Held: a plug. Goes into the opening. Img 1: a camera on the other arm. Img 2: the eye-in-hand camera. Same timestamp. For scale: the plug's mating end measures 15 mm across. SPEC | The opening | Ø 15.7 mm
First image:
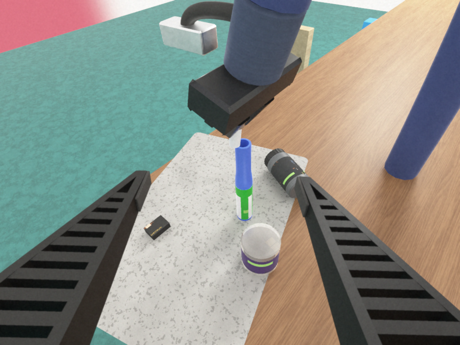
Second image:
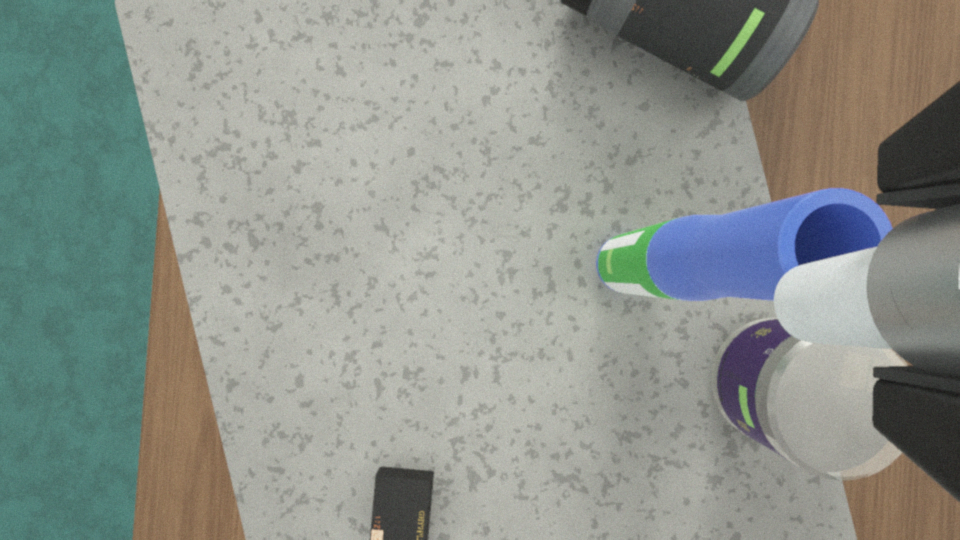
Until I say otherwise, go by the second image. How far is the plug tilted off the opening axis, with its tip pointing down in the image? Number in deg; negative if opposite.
5
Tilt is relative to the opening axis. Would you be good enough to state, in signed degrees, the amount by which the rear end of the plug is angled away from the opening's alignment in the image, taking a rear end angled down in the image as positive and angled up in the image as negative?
-5°
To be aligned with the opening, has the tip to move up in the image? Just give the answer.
Yes
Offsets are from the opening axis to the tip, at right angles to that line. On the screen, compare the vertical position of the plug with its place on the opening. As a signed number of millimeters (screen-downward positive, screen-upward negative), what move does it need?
-10.0 mm
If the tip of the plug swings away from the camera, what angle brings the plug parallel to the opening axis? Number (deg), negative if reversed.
2
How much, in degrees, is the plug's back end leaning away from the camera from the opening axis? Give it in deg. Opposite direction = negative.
2
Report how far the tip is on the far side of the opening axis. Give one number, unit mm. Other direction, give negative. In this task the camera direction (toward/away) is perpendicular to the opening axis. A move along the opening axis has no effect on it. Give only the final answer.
-5.7
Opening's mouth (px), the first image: [242, 143]
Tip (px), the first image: [234, 144]
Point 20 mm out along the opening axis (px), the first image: [242, 130]
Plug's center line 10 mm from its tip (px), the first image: [234, 138]
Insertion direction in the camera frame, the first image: [0.05, 0.70, 0.71]
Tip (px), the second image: [812, 303]
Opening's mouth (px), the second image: [838, 246]
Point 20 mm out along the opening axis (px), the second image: [921, 240]
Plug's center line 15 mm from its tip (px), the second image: [872, 298]
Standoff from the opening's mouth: 1.9 mm
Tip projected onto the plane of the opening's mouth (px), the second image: [806, 302]
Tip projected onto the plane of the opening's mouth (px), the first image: [234, 145]
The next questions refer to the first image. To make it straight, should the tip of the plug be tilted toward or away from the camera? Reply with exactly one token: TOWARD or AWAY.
AWAY
